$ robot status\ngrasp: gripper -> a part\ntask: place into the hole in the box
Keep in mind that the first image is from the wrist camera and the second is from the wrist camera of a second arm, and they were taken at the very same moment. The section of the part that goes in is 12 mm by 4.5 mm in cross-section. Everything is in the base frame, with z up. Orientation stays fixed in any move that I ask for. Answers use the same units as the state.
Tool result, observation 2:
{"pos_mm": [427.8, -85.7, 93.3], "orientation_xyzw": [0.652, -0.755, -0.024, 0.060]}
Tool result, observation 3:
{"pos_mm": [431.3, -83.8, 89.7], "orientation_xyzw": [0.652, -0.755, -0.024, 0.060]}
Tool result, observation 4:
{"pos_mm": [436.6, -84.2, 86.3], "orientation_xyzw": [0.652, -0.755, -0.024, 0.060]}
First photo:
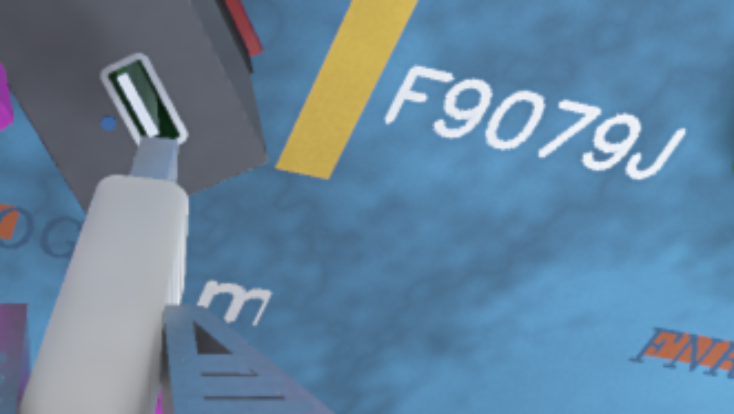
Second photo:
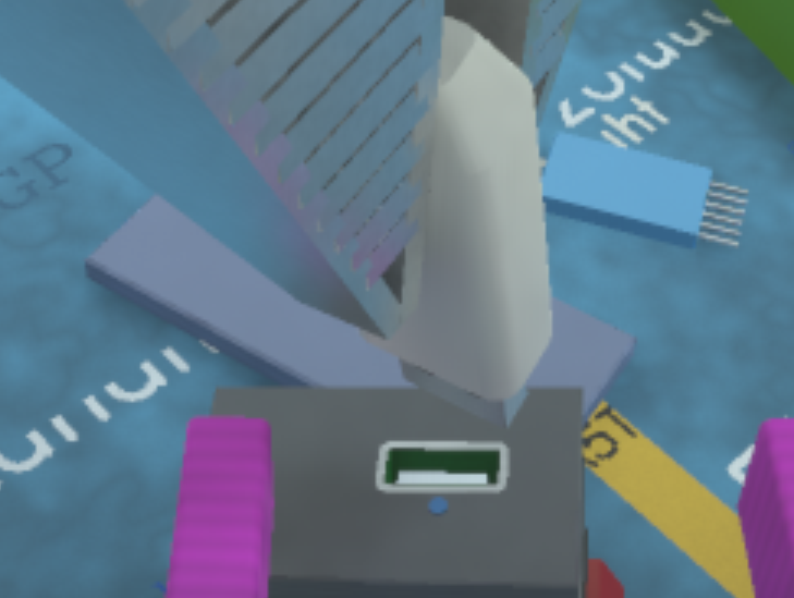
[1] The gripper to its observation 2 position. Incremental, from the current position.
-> [-8.8, -1.5, 7.0]

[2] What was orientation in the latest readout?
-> [0.652, -0.755, -0.024, 0.060]

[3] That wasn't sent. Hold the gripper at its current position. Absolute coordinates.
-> [436.6, -84.2, 86.3]
